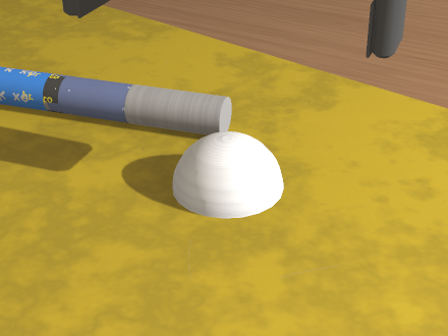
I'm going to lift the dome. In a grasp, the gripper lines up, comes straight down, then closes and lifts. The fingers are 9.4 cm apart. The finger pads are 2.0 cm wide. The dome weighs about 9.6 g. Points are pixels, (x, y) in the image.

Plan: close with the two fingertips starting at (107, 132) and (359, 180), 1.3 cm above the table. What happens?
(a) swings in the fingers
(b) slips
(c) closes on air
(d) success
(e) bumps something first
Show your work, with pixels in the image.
Way in: clear.
The fingers overlap it by 0.7 cm from their tips.
They meet a corner or a slope.
That's too steep for friction to hold.
Answer: b
